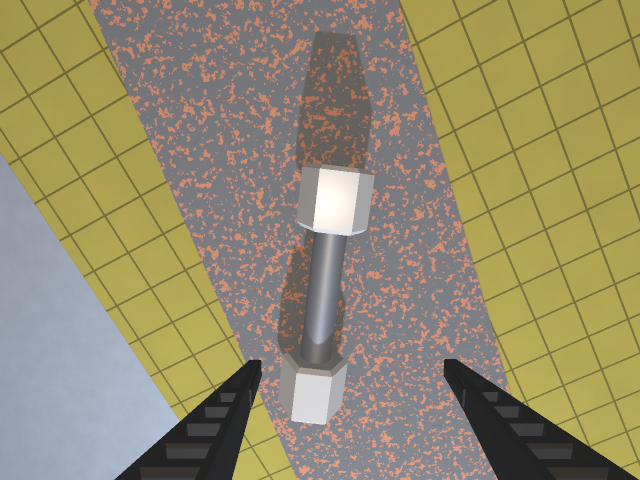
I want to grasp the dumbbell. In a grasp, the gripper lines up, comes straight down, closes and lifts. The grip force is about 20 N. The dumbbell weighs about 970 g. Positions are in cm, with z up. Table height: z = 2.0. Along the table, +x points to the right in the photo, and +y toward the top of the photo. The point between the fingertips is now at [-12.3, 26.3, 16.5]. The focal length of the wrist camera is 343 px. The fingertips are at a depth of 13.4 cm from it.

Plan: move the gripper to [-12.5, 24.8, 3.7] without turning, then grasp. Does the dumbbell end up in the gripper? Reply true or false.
true

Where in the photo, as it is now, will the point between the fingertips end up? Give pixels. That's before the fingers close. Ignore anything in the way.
[335, 293]
